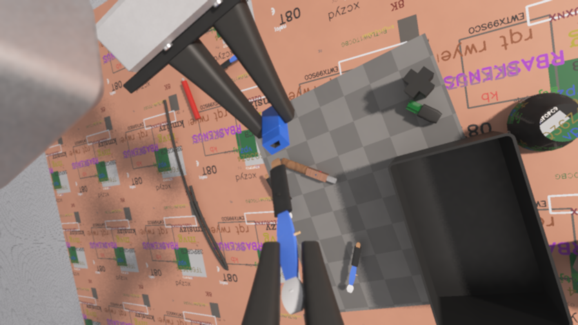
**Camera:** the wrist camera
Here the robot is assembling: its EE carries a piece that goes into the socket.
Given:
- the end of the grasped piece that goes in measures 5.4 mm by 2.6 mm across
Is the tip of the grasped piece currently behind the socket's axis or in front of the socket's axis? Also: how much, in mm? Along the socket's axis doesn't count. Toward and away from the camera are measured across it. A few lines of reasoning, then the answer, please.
Tip at (276, 159), socket at (275, 144)
Gap along the axis ≈ 9.8 mm
Pushed straight in, it lands at (275, 148)
Its miss has a component of 3.1 px away from the viewer
Scale that way ≈ 1.35 px/mm
Offset = 3.1 / 1.35 = 2.3 mm
Answer: 2.3 mm behind

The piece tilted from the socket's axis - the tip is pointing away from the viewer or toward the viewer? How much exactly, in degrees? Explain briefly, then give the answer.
Tip at (276, 159)
50 mm back along its center line: (287, 242)
If it were straight, that would be at (281, 243)
The difference has a component of 0.1 px toward the viewer
At about 1.25 px/mm, that's 0.1 / 1.25 = 0.1 mm
Its rear end leans asin(0.1 / 50) = 0° that way
Answer: 0 deg
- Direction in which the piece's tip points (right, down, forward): [-0.12, -0.69, 0.71]
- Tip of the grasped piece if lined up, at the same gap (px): (276, 156)
